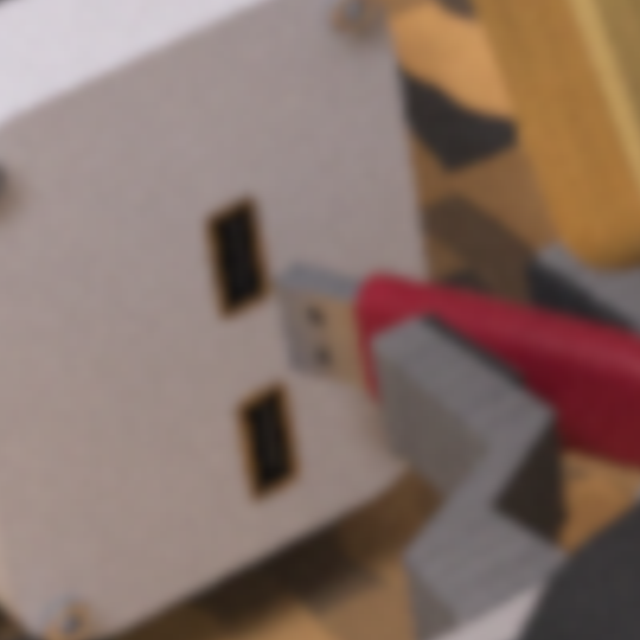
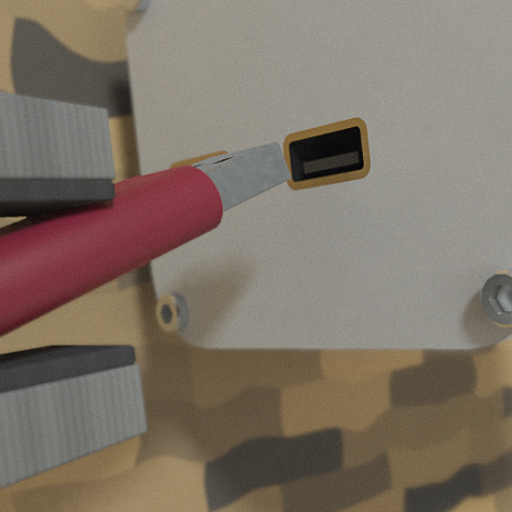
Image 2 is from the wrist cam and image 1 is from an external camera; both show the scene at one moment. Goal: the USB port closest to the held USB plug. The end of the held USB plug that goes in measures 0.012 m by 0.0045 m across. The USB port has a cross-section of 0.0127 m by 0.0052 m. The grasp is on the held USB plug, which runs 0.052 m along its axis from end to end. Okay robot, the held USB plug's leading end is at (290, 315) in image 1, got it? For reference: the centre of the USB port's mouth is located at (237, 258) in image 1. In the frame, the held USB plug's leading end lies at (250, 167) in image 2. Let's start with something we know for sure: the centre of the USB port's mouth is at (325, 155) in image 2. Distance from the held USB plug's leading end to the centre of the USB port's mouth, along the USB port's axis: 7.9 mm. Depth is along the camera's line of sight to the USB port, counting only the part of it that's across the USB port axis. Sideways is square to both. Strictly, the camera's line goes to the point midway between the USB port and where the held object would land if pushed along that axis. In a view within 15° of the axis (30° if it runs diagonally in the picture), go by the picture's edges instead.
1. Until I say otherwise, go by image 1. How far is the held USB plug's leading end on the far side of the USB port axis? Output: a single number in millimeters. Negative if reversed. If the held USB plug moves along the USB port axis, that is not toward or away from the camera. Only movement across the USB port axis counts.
4.2
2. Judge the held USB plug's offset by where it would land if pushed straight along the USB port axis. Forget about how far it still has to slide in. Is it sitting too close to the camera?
No
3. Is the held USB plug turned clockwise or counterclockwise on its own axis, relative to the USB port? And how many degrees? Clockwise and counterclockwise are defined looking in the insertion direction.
0 degrees
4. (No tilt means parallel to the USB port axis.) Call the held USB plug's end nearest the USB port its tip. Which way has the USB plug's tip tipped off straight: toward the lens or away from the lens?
Toward the lens, by 10°.
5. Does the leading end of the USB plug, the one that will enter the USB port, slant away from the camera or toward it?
toward
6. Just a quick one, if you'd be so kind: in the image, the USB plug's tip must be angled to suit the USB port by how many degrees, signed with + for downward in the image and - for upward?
-18°
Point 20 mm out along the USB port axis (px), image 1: (339, 331)
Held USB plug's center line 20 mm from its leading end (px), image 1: (436, 352)
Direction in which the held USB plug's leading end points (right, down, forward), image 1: [-0.85, -0.19, 0.49]
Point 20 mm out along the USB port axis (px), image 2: (180, 147)
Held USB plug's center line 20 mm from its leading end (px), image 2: (106, 230)
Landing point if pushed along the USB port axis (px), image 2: (301, 169)
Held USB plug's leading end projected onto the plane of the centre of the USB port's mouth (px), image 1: (251, 286)
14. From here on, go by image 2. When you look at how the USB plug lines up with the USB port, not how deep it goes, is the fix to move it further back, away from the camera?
No
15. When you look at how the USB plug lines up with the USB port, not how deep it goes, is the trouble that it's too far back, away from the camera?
Yes
